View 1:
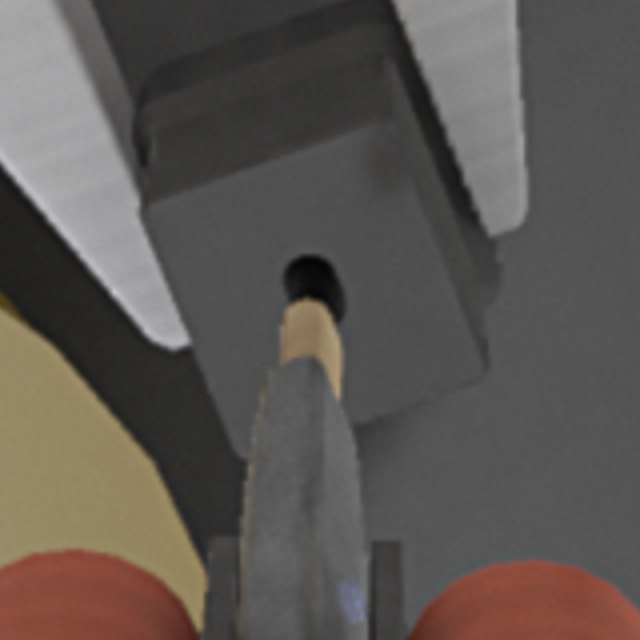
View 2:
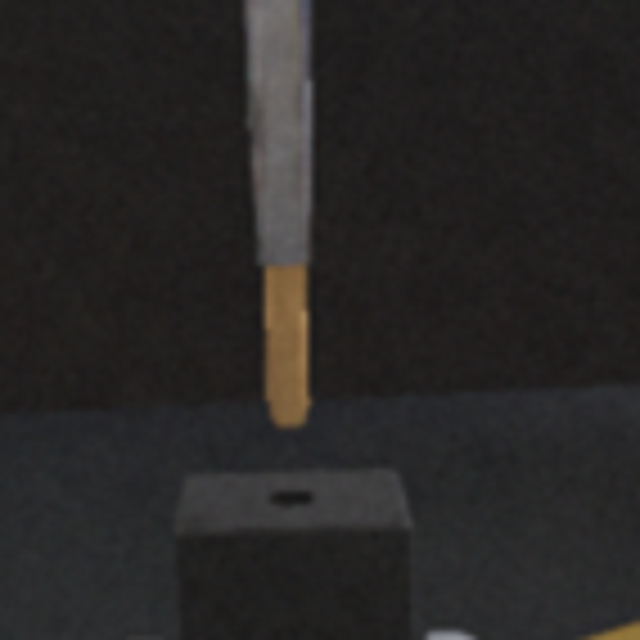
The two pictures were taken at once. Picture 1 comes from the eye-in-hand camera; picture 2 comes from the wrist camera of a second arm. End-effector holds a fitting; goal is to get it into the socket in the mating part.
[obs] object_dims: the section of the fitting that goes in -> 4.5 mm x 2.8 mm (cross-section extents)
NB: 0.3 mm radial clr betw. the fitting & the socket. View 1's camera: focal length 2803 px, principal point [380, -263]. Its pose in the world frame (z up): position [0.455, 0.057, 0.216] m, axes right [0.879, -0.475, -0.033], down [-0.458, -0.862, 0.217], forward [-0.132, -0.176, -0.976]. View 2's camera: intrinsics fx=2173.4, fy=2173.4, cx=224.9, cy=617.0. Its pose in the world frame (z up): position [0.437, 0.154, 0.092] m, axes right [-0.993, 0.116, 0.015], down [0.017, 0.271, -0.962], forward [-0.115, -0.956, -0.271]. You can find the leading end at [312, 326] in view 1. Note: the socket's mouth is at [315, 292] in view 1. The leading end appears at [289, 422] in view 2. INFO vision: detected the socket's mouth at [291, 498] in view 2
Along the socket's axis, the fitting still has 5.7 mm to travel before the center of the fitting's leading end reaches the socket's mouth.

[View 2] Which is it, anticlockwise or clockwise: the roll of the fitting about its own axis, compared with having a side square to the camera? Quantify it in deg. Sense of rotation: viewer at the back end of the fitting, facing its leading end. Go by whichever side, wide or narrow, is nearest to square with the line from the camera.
Unclear from this view: probably between 5° clockwise and 29° anticlockwise. I'd look again from closer, or from another side.
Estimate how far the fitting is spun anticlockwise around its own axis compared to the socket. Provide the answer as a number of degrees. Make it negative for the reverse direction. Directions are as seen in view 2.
0
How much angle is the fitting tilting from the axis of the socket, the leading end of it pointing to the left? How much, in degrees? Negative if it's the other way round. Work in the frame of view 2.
0
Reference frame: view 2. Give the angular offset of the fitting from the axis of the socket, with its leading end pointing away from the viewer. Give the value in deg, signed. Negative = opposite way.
0
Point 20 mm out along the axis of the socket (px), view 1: [310, 435]
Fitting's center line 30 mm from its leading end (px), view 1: [304, 571]
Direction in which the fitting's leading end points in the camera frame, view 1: [-0.01, -0.19, 0.98]
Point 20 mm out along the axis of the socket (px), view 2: [283, 224]
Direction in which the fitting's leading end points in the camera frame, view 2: [0.04, 0.96, 0.28]
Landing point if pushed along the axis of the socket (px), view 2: [291, 498]
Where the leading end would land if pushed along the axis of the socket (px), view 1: [313, 289]
